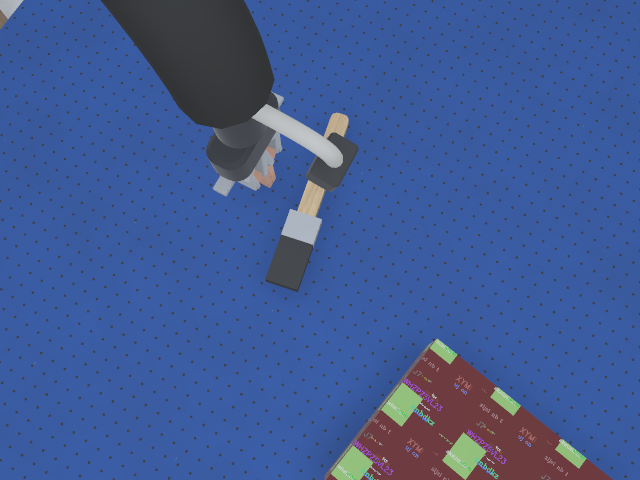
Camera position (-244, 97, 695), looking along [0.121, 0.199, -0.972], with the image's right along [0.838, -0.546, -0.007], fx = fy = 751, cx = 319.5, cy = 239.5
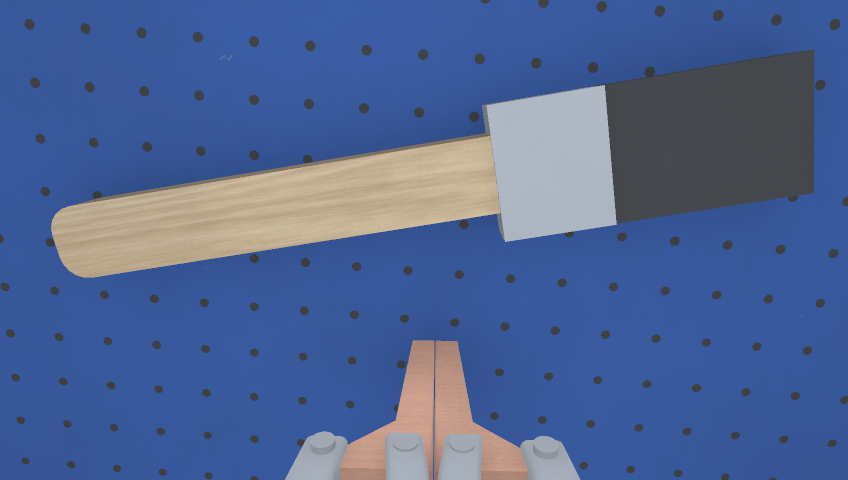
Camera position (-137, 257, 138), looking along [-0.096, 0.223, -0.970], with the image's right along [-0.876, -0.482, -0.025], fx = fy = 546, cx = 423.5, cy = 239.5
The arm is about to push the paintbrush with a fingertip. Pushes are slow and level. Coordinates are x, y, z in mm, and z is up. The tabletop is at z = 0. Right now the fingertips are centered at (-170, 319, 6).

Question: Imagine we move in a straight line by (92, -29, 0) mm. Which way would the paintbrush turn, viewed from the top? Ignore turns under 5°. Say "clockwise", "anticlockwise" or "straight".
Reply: clockwise
